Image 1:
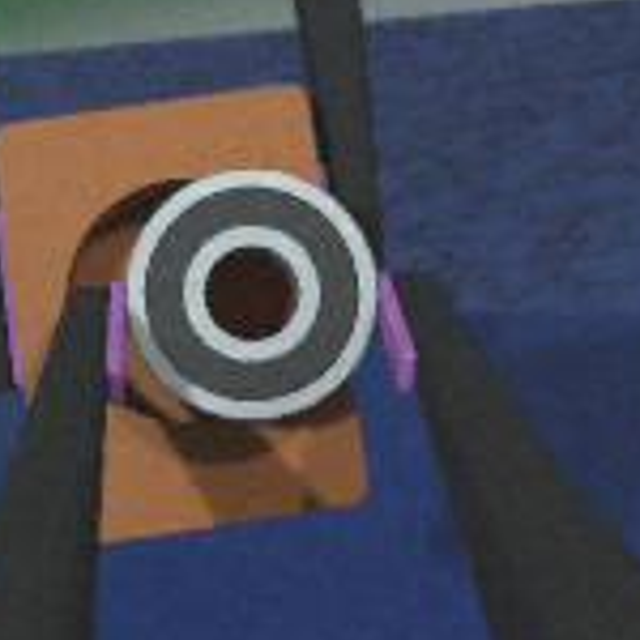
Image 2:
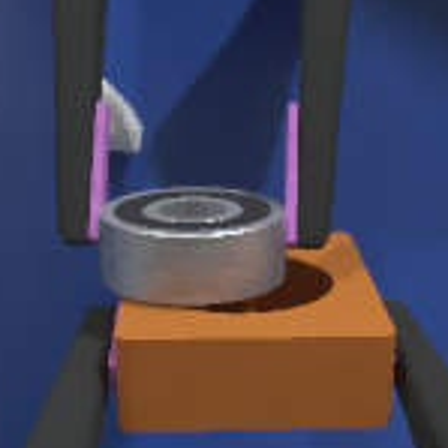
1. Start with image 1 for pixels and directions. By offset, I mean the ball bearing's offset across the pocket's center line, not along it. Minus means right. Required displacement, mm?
8.4 mm
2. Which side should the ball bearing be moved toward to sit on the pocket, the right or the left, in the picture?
left
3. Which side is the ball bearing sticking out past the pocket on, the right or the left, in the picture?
right
